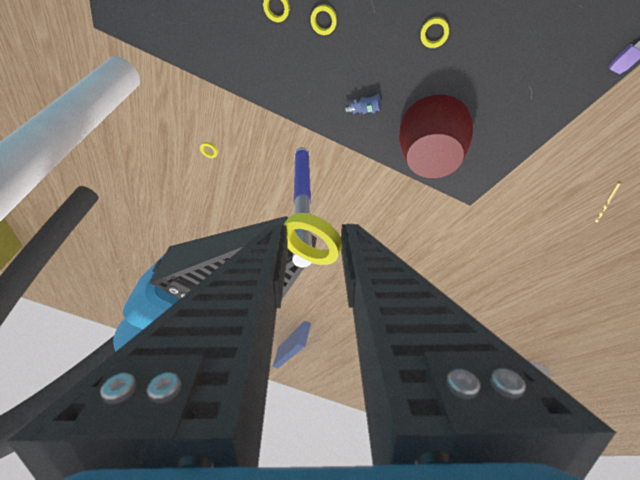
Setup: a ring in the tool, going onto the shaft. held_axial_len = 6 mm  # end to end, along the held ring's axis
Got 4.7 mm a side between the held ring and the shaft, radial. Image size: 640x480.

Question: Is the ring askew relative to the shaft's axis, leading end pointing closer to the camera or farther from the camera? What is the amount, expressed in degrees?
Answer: 15 degrees closer

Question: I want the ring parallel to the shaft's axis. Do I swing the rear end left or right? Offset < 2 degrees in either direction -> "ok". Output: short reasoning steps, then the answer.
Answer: Leading end at (314, 234)
10 mm back along its center line: (304, 252)
If it were straight, that would be at (314, 250)
The difference has a component of 10.8 px left
At about 2.46 px/mm, that's 10.8 / 2.46 = 4.4 mm
Its rear end leans asin(4.4 / 10) = 26° that way, so its leading end points right
Final answer: right

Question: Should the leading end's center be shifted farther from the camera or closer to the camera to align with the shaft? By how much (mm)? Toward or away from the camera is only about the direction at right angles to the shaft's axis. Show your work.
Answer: Leading end at (314, 234), shaft at (302, 259)
Gap along the axis ≈ 10.7 mm
Pushed straight on, it lands at (313, 220)
Its miss has a component of 38.9 px closer to the camera
Scale that way ≈ 1.66 px/mm
Offset = 38.9 / 1.66 = 23.4 mm
Final answer: 23.4 mm farther

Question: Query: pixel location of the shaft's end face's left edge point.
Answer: (293, 260)

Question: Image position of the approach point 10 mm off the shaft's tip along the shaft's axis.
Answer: (302, 274)

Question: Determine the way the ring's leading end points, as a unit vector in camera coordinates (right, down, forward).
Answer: [0.40, -0.73, 0.56]

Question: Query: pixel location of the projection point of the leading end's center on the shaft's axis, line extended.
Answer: (302, 274)
